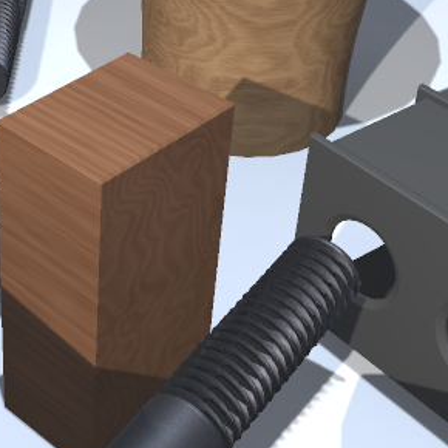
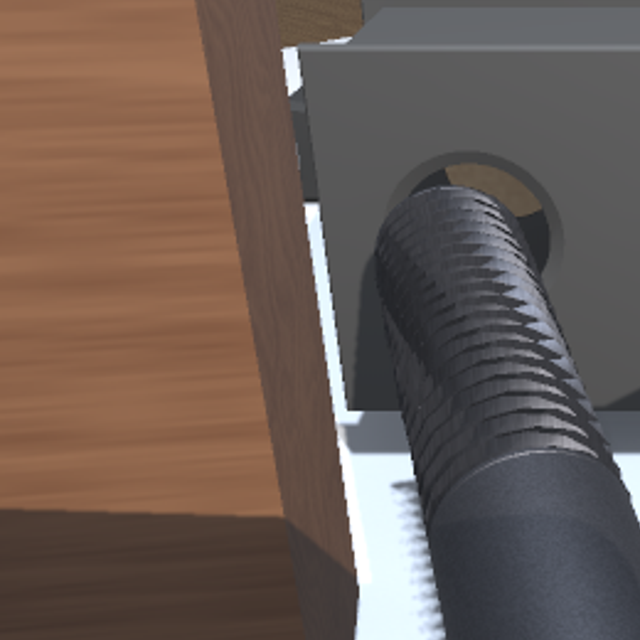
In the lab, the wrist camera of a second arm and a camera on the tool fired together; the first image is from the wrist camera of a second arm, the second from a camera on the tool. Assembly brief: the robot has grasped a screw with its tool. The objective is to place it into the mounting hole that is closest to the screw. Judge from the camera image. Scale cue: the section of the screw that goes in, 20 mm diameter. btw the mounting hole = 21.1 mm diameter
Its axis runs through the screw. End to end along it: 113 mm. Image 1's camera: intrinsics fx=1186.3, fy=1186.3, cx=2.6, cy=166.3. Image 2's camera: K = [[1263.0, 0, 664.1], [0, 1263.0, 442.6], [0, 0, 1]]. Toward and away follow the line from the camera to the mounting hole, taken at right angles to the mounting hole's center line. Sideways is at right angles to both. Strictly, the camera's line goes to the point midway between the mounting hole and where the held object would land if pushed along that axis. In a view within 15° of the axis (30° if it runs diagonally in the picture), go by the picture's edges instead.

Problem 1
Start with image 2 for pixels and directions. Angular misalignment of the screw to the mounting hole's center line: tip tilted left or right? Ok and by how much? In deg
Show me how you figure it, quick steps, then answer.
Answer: Tip at (448, 252)
50 mm back along its center line: (515, 476)
If it were straight, that would be at (371, 436)
The difference has a component of 150.1 px right
At about 10.33 px/mm, that's 150.1 / 10.33 = 14.5 mm
Its rear end leans asin(14.5 / 50) = 17° that way, so its tip points left
Answer: 17° left

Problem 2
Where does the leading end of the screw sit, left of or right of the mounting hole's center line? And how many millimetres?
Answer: 2.5 mm left

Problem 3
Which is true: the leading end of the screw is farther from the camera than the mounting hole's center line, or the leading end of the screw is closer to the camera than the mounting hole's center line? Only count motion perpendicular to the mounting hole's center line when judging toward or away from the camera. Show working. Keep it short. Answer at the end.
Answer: Image 2: tip at (448, 252), mounting hole at (473, 240)
Image 1: tip at (324, 267), mounting hole at (358, 262)
Let g be the gap along the axis, d the offset away from image 2's camera, and s the offset to the right in image 2
s ≈ -2.5 mm
In image 2 it looks 2.6 mm out along the axis: 0.37 g + 0.93 d + 0.02 s = 2.6
In image 1 it looks 7.4 mm out along the axis: 0.78 g + 0.62 d - 0.13 s = 7.4
Solving: g = 10.0 mm, d = -1.1 mm
Answer: Closer
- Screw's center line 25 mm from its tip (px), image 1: (269, 331)
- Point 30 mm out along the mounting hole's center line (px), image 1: (267, 310)
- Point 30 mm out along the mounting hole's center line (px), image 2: (440, 328)
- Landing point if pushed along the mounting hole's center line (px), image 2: (459, 226)
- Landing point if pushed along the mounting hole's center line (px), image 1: (354, 252)
